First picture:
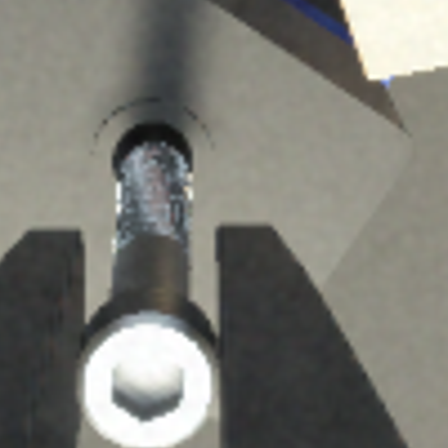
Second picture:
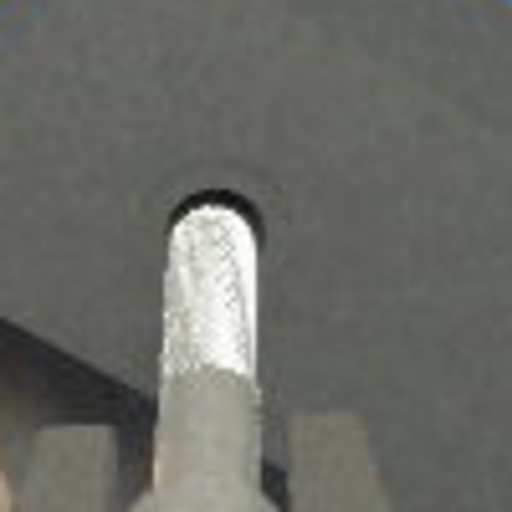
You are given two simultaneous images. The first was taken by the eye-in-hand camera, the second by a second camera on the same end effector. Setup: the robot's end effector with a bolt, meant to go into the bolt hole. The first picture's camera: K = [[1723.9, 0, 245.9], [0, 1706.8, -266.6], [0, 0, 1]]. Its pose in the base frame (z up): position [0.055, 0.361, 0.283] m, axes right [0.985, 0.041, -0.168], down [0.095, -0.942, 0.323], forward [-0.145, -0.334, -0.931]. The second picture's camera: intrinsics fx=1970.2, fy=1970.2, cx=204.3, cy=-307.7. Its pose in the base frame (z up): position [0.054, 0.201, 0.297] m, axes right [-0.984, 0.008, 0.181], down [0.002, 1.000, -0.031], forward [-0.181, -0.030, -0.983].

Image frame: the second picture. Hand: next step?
Tilt the bolt's rear end 4 degrees further from the camera, pivoting on its tip. Move the bolt 0.7 mm further from the camera. Then guide it straight in.
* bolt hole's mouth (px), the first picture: x=152, y=161
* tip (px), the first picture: x=155, y=174
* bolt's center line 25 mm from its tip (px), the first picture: x=151, y=262
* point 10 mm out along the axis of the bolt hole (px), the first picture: x=150, y=186
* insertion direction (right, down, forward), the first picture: [-0.03, -0.04, 1.00]
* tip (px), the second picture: x=212, y=244
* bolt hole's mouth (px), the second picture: x=216, y=234
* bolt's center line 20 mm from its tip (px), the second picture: x=209, y=362
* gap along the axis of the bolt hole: 2.9 mm
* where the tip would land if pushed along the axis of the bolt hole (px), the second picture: x=212, y=227
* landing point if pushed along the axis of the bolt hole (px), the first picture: x=155, y=166

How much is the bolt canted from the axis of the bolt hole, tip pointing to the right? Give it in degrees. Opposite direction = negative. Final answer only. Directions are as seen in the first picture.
-1

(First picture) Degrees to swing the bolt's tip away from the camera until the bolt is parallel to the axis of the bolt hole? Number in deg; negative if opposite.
4

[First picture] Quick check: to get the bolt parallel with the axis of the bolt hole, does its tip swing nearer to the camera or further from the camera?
further
